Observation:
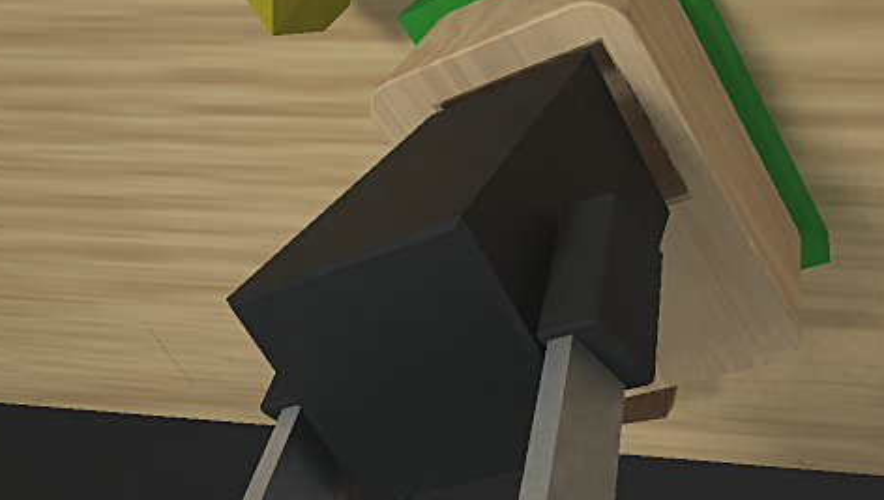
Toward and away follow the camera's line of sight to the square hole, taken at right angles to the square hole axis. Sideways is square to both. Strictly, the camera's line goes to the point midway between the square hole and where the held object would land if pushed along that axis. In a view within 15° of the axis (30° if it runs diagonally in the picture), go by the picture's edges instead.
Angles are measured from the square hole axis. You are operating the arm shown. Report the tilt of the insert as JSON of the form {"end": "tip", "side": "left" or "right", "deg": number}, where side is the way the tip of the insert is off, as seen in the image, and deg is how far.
{"end": "tip", "side": "right", "deg": 5}
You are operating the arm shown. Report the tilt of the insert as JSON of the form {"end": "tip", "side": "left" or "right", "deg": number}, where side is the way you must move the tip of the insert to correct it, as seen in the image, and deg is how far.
{"end": "tip", "side": "left", "deg": 5}
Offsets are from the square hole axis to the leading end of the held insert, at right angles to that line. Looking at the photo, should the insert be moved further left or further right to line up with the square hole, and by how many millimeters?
Further right, 1.6 mm
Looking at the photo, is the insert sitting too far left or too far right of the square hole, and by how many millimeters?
Too far left, 1.6 mm
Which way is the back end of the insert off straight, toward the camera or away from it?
Toward the camera, by 8°.
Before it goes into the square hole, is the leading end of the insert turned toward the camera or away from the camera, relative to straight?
away
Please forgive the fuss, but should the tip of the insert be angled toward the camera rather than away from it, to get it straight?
Yes
